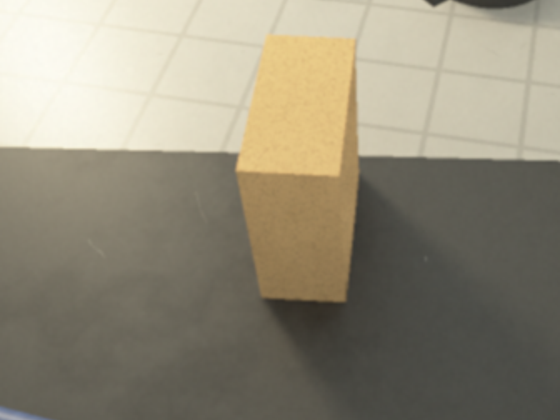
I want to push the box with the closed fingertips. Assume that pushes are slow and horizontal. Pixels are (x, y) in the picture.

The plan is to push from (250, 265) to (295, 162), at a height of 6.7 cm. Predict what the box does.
It slides along with almost no turn.
